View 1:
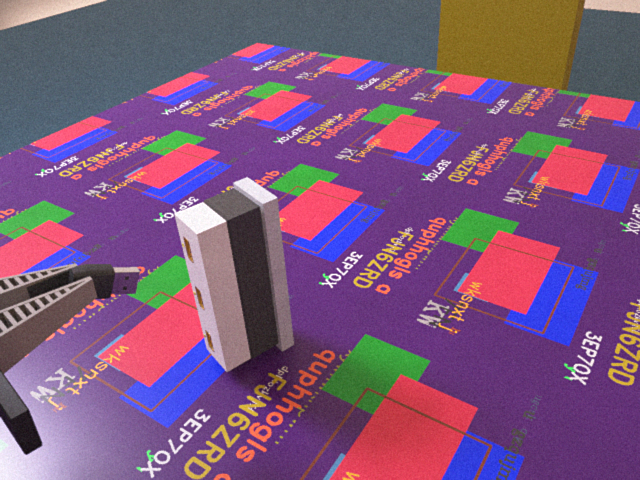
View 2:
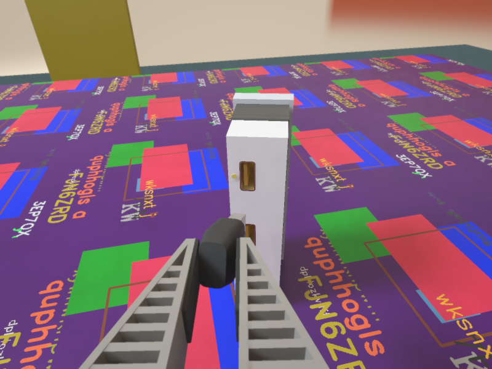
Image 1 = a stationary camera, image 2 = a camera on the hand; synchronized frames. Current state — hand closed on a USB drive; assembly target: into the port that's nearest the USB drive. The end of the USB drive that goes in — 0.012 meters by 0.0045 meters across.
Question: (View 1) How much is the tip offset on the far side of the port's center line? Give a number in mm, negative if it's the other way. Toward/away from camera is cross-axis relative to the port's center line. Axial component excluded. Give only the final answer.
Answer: 2.4
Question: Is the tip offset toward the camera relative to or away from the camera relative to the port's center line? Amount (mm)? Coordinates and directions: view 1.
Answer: Away, 2.4 mm
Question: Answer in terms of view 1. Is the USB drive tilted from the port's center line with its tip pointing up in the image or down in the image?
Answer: Down
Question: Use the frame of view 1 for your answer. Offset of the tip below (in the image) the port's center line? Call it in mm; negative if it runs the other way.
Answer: 3.1
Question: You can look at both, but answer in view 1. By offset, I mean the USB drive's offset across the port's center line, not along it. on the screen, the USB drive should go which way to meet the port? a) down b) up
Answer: b
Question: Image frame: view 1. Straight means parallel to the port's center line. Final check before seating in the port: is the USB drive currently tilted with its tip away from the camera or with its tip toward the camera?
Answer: It is tilted with its tip 10° away from the camera.
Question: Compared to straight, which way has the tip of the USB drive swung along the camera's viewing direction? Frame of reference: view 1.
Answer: Away from the camera
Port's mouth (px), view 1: (188, 249)
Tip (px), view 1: (136, 280)
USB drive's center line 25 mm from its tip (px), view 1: (80, 282)
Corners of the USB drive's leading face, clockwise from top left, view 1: (137, 266), (140, 271), (135, 293), (133, 289)
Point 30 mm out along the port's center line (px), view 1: (130, 275)
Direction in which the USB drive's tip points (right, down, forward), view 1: [0.79, 0.02, 0.61]
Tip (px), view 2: (238, 230)
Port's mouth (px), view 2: (247, 176)
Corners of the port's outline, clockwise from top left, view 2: (240, 162), (254, 162), (254, 190), (241, 189)
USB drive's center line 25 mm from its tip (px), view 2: (216, 259)
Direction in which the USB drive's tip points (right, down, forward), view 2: [0.20, -0.15, 0.97]
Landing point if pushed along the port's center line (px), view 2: (247, 184)
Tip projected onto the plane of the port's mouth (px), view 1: (189, 256)
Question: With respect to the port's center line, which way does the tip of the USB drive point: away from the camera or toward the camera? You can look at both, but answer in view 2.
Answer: Away
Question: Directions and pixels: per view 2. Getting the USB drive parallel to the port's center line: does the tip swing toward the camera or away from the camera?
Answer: Toward
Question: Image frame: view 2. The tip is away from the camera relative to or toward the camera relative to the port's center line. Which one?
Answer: Away
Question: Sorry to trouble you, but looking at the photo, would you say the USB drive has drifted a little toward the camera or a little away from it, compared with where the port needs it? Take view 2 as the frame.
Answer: away
